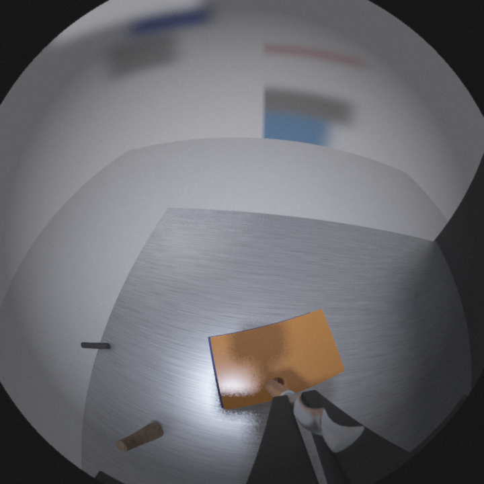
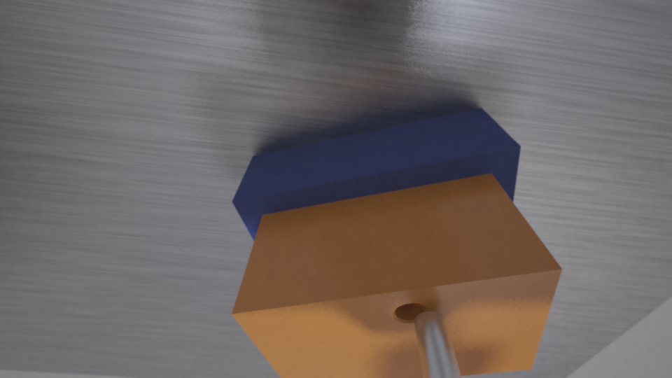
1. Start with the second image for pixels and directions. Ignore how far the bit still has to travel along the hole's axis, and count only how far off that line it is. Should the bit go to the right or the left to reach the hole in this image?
The left

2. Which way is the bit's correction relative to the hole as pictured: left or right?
Left

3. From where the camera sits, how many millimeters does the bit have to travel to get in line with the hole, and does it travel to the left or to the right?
5.3 mm, to the left

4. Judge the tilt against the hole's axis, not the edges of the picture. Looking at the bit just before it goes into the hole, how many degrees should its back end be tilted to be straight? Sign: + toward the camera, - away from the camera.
-5°

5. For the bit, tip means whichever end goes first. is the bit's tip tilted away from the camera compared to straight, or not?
yes

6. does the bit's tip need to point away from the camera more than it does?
no

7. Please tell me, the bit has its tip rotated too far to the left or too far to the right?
Too far to the right.

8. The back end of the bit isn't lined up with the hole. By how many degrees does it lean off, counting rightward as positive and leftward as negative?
-2°
